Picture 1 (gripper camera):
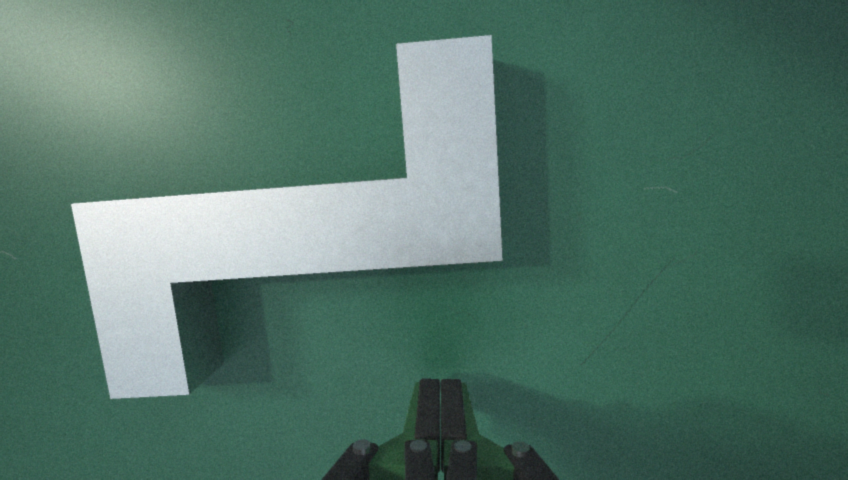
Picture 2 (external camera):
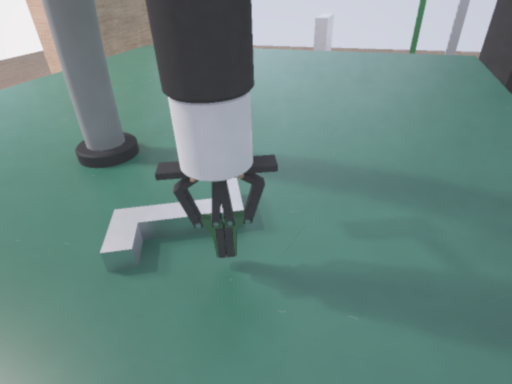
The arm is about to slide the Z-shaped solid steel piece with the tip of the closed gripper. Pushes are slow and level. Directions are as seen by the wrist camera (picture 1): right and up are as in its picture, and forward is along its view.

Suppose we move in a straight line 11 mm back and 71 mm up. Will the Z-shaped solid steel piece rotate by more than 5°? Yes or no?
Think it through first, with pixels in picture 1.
The push goes from (440, 394) to (442, 191).
In picture 1, it goes mostly up.
The center of mass is at (297, 227).
The push's line passes right of the center of mass.
Pushing up, right of the center of mass, turns it counterclockwise.
Answer: Yes

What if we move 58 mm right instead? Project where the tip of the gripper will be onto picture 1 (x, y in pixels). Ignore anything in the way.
(601, 394)
